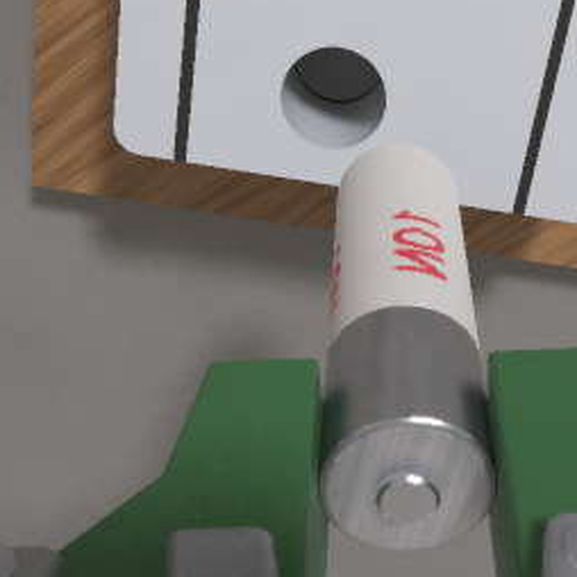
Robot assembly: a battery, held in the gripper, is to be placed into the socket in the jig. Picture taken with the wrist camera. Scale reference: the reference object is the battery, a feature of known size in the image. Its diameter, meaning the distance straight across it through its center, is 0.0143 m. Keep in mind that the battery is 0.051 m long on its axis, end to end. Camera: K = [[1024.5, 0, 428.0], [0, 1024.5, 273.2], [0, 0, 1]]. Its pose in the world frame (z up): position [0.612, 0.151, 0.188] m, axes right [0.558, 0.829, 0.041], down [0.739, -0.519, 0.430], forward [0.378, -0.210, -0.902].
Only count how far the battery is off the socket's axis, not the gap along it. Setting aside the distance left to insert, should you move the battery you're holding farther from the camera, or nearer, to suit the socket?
Nearer
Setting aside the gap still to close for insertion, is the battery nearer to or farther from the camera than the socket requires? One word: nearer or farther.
farther
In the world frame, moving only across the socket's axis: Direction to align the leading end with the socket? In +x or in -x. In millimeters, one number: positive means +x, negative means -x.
-7.0
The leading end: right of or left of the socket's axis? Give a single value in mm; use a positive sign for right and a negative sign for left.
+9.1
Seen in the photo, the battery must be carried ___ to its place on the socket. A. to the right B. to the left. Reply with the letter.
B
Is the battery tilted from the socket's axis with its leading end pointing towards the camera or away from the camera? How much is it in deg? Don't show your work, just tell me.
towards, 6°
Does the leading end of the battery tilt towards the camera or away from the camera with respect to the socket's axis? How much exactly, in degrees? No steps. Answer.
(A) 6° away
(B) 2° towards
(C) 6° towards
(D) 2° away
C
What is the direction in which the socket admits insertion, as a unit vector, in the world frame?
[0.00, 0.00, -1.00]
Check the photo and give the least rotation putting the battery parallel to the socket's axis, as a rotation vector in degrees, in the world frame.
[-3, -5, 0]
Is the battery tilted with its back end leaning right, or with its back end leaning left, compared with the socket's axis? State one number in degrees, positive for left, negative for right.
-1
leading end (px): (397, 196)
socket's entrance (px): (333, 99)
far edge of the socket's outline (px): (331, 149)
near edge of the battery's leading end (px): (401, 142)
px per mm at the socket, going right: 6.8
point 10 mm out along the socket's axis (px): (330, 118)
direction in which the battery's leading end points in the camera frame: [-0.04, -0.53, 0.85]
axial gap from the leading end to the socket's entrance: 34.1 mm
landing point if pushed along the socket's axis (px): (394, 114)
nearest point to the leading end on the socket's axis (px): (321, 178)
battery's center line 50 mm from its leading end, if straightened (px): (406, 435)
